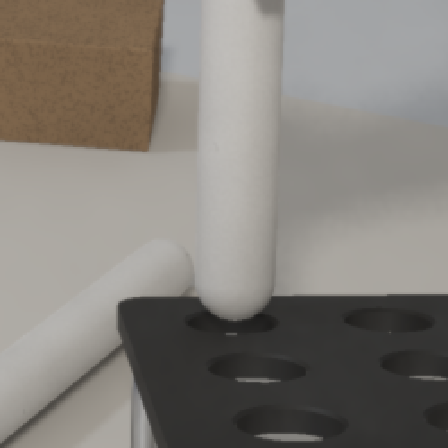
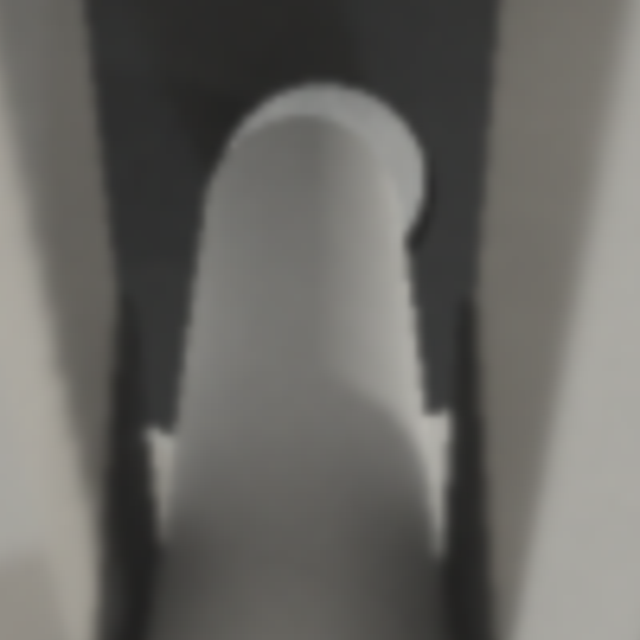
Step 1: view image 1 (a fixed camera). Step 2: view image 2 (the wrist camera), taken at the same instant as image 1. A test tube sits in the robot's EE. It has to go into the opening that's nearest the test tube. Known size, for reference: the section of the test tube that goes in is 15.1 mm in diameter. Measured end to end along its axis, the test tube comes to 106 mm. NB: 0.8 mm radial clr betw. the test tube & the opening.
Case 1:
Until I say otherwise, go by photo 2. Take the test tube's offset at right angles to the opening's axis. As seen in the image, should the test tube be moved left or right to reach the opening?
Right

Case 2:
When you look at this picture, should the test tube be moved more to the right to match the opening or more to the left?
right
